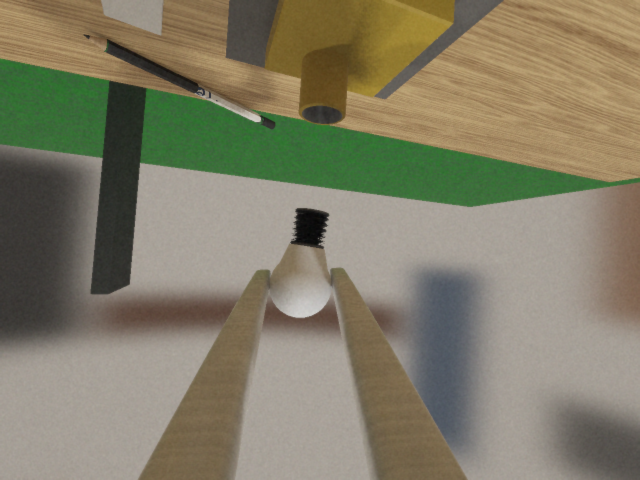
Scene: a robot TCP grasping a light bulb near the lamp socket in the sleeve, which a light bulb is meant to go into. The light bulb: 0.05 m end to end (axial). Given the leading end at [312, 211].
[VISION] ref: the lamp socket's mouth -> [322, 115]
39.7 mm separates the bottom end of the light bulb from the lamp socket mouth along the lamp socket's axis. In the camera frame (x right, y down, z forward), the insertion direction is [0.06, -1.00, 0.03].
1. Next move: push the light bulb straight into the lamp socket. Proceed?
Not yet. Swing the light bulb's rear end 5 deg to the right, pivoting on its leading end. Move the light bulb 0.0014 m to the right and 0.0151 m nearer to the camera. Then slide it straight in.
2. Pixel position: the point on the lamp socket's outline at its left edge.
[301, 113]
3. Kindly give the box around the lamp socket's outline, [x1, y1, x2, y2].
[301, 105, 342, 123]
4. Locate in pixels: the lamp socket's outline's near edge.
[322, 105]
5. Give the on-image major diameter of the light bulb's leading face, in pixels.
32 px
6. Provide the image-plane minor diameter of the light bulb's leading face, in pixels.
4 px
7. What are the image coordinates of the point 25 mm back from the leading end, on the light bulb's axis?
[304, 263]
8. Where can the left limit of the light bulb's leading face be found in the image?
[296, 208]
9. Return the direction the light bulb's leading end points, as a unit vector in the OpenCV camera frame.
[0.16, -0.99, 0.05]
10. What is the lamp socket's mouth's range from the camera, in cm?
14.0 cm
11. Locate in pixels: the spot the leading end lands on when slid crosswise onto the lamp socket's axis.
[316, 207]
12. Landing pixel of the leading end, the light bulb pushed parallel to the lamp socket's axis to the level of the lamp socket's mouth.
[318, 129]
